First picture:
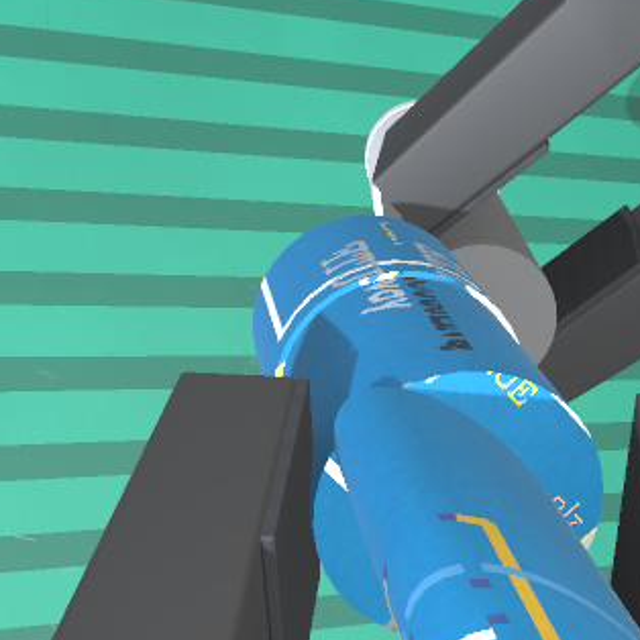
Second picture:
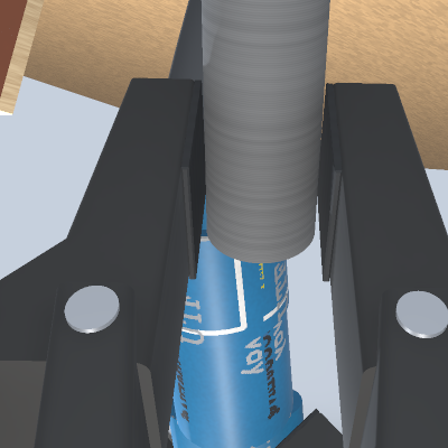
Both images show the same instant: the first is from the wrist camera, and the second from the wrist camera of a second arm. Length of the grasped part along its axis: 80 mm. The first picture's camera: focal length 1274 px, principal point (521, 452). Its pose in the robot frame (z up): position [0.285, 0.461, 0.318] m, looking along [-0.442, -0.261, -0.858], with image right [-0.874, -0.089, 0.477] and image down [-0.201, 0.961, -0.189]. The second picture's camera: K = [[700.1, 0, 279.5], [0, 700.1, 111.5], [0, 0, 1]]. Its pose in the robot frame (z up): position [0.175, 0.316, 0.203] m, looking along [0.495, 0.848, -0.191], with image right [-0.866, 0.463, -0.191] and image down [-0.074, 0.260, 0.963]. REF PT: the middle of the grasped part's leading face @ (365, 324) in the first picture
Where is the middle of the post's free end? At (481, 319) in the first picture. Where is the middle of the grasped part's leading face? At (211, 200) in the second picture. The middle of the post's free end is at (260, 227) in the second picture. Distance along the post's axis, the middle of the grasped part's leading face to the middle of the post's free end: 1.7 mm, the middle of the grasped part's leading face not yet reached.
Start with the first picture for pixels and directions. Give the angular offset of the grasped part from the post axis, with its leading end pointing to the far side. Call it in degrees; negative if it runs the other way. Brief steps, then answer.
If it were straight, the grasped part would be seen about 18° from end-on
It's seen about 21° from end-on
Its rear end leans 21 - 18 = 3° to the far side, so its leading end points to the near side
So: -3
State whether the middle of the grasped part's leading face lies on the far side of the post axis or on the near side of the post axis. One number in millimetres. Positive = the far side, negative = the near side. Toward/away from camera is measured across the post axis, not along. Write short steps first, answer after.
The first picture: leading end at (365, 324), post at (481, 319)
The second picture: leading end at (211, 200), post at (260, 227)
Let g be the gap along the axis, d the offset away from the first picture's camera, and s the offset to the right in the first picture
s ≈ -12.2 mm
In the first picture it looks -3.8 mm out along the axis: 0.33 g + 0.94 d + 0.13 s = -3.8
In the second picture it looks -4.4 mm out along the axis: 0.79 g - 0.29 d + 0.54 s = -4.4
Solving: g = 1.7 mm, d = -2.9 mm
So: -2.9
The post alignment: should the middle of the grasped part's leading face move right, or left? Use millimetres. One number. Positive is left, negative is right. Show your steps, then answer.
Leading end at (365, 324), post at (481, 319)
Gap along the axis ≈ 1.7 mm
Pushed straight on, it lands at (365, 319)
Its miss has a component of 112.9 px left
Scale that way ≈ 9.25 px/mm
Offset = 112.9 / 9.25 = 12.2 mm
So: -12.2
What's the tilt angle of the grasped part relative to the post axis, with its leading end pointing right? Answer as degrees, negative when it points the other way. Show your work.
Leading end at (365, 324)
50 mm back along its center line: (479, 543)
If it were straight, that would be at (387, 546)
The difference has a component of 89.3 px right
At about 14.04 px/mm, that's 89.3 / 14.04 = 6.4 mm
Its rear end leans asin(6.4 / 50) = 7° that way, so its leading end points left
So: -7
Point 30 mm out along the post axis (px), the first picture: (520, 426)
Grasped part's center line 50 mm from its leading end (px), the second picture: (237, 424)
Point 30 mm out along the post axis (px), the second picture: (258, 365)
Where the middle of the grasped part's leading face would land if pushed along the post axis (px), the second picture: (211, 192)
